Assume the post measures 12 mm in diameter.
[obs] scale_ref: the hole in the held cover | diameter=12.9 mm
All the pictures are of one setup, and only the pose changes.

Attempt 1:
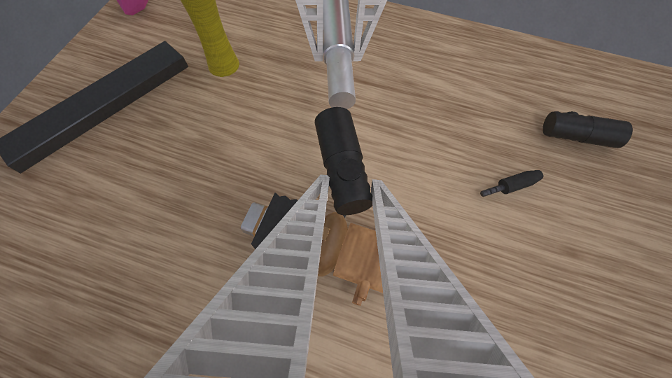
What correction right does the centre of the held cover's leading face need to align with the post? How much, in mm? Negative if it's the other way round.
4.7

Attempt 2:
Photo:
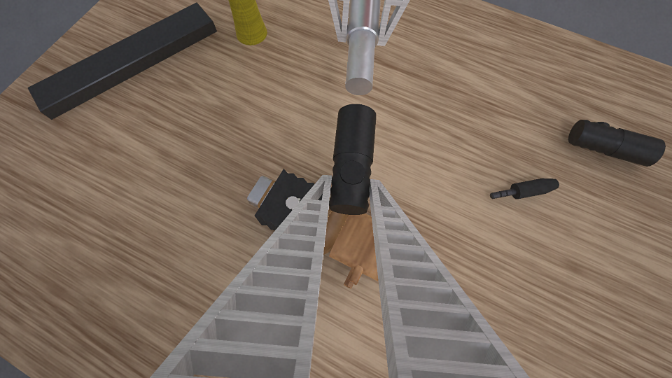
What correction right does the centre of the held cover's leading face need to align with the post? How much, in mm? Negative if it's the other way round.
-0.2

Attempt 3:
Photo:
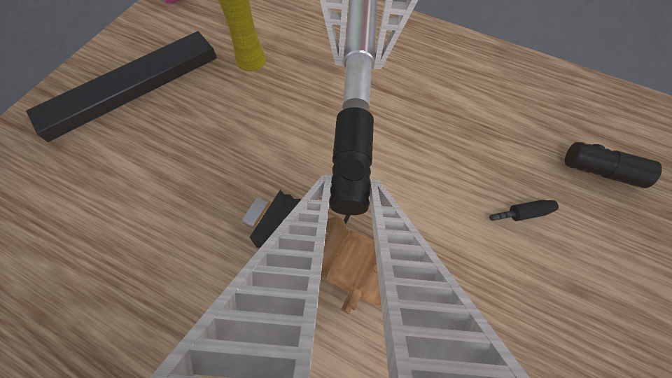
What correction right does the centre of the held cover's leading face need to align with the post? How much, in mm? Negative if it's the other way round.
0.0

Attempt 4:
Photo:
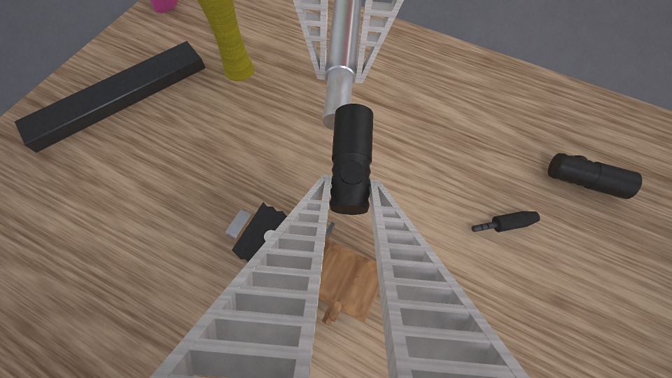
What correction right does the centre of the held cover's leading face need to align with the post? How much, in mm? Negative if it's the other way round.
-7.6

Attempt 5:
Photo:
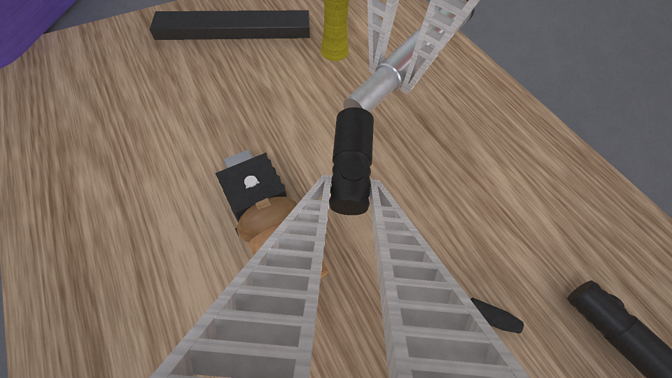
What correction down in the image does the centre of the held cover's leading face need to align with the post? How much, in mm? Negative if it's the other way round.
-3.2

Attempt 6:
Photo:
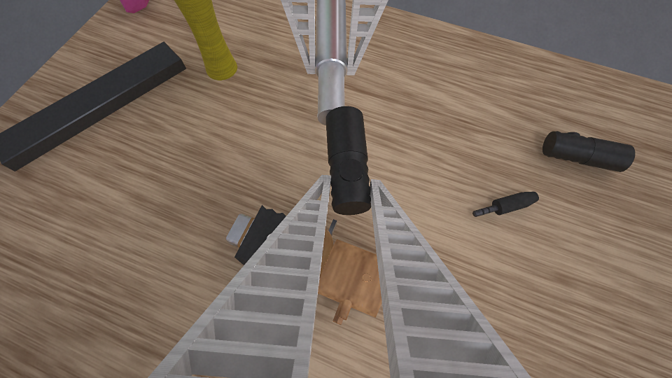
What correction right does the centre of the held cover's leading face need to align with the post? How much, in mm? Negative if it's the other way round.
-5.6

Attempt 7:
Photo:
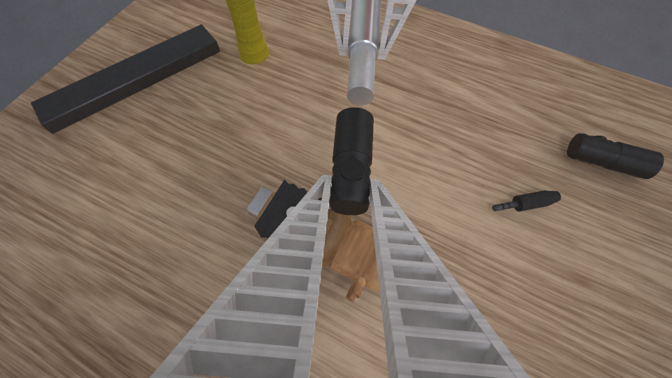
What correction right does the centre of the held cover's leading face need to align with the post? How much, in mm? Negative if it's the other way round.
1.6

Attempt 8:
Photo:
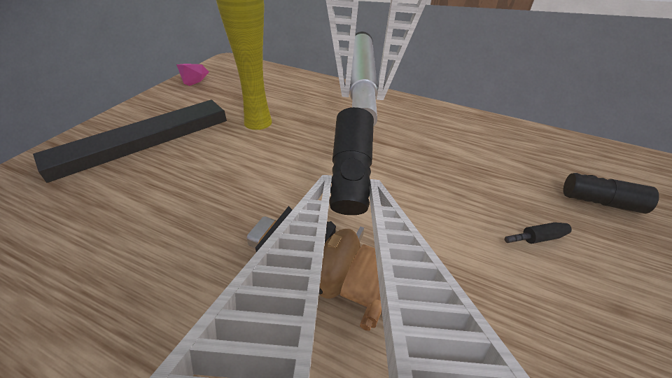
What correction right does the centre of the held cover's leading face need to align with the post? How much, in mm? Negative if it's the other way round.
4.3
